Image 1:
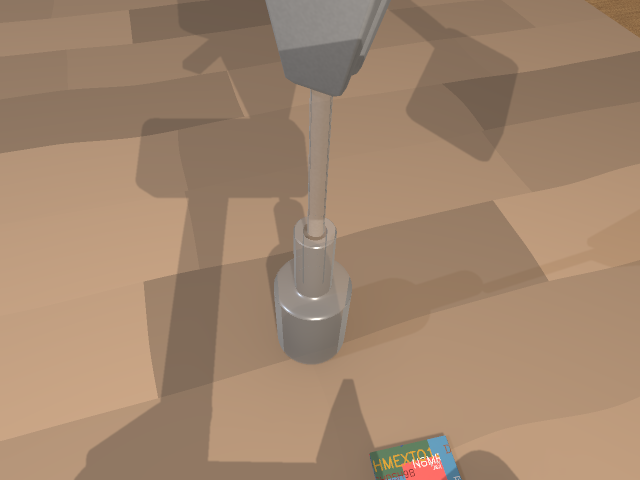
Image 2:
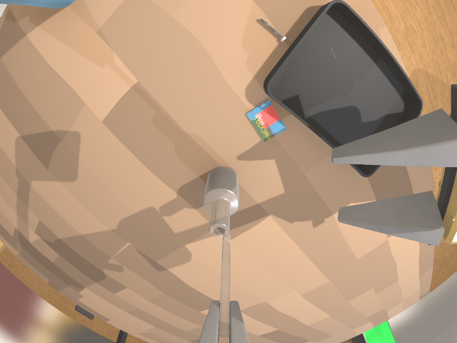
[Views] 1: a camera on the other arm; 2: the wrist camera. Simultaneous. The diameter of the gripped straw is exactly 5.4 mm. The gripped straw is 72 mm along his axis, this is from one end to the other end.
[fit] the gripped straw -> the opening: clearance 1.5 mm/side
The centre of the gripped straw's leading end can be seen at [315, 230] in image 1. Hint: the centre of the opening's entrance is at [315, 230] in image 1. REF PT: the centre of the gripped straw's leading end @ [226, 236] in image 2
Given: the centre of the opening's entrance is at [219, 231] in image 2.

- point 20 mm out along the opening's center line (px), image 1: [316, 188]
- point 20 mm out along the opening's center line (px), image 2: [218, 251]
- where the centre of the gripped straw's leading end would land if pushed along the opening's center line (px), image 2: [226, 229]
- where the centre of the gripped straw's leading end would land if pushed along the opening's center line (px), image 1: [315, 244]

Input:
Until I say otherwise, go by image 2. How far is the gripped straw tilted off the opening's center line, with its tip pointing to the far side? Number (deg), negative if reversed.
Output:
0

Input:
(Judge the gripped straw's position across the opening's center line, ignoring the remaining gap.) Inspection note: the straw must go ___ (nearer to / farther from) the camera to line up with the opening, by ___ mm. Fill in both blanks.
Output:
Farther from, 2.6 mm

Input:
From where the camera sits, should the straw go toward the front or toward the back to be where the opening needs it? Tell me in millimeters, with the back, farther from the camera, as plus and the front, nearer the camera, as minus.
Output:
+2.6 mm

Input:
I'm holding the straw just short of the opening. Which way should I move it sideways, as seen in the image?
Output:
Left.

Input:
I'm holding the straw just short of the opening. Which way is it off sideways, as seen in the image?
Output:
Right.
